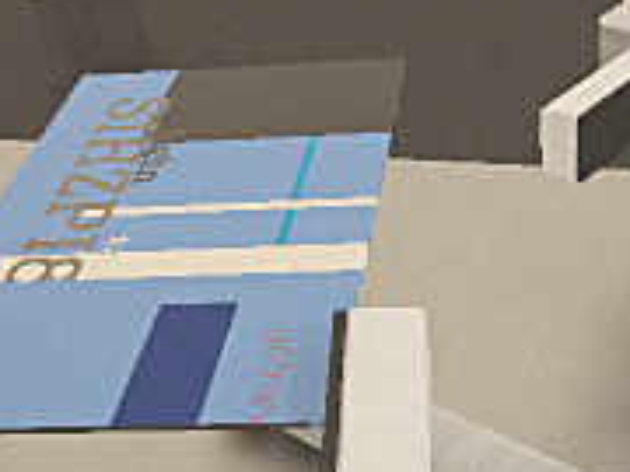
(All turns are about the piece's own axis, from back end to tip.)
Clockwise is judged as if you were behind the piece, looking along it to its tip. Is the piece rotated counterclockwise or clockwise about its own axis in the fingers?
counterclockwise
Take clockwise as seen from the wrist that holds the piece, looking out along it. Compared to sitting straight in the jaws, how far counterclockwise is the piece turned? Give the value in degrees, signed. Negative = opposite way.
+6
